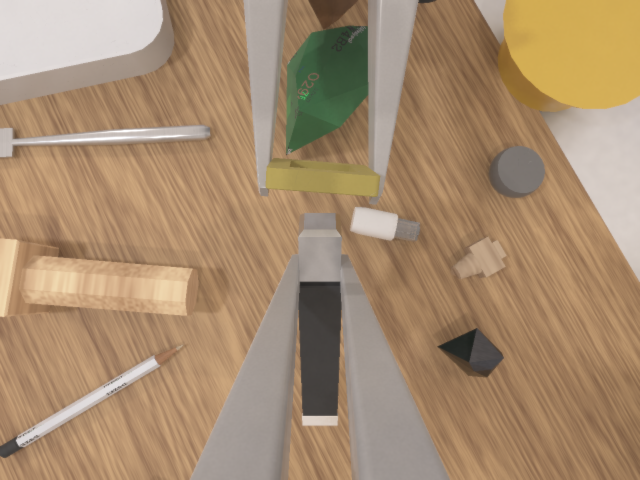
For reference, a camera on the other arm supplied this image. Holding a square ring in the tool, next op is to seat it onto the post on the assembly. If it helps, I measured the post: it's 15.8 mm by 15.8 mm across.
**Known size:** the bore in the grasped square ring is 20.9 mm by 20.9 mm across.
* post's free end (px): x=320, y=220
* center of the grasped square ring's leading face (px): x=320, y=184
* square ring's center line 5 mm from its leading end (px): x=321, y=169
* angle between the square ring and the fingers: 35°
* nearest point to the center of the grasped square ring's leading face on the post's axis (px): x=320, y=175
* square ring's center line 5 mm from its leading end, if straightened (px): x=320, y=171
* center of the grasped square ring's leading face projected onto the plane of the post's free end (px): x=320, y=231
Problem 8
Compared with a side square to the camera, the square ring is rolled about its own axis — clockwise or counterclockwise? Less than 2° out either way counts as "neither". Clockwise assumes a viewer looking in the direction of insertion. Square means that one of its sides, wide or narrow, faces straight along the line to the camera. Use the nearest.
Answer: counterclockwise
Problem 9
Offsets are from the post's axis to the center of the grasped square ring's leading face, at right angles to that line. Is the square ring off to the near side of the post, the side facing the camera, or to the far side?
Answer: near
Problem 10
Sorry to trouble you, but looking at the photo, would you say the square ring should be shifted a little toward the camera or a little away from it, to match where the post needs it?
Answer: away
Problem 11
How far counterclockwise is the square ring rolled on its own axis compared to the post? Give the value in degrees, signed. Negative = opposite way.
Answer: 1
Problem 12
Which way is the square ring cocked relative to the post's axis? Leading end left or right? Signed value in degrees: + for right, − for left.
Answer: -5
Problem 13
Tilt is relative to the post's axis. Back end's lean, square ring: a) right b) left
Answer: a
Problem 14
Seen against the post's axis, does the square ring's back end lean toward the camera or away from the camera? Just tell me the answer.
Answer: away
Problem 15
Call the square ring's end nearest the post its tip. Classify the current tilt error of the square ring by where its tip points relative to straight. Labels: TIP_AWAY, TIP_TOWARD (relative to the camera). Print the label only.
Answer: TIP_TOWARD
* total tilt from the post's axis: 19°
